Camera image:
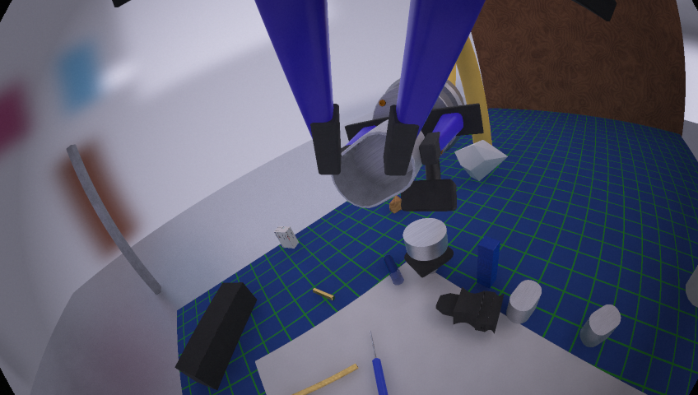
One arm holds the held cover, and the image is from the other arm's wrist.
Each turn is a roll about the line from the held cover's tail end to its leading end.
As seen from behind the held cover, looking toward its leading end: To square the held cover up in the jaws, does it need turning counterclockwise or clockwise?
counterclockwise
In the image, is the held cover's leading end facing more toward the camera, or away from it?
toward
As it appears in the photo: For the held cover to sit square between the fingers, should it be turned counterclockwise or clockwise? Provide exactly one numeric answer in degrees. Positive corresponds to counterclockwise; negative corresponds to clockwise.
-25
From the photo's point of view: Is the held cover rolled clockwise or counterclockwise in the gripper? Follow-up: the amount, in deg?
counterclockwise, 25°
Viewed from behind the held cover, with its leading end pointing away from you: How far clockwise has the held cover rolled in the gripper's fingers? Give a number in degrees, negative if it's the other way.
25
